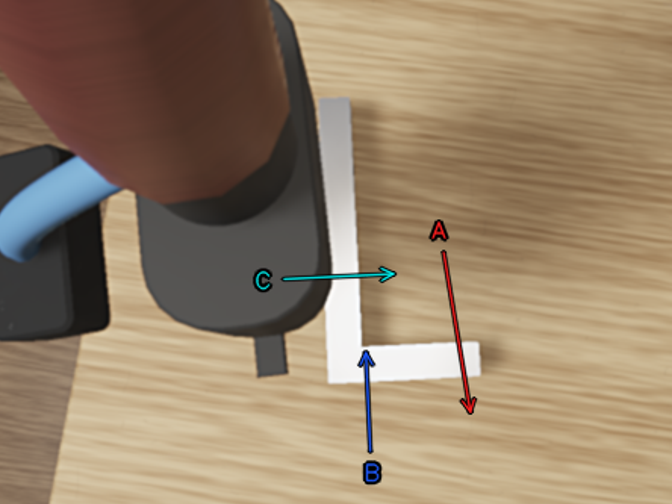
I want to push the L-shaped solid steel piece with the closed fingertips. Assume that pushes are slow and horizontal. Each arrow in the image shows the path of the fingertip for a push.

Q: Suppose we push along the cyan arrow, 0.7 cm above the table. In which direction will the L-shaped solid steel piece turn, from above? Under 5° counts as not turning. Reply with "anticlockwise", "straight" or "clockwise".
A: straight
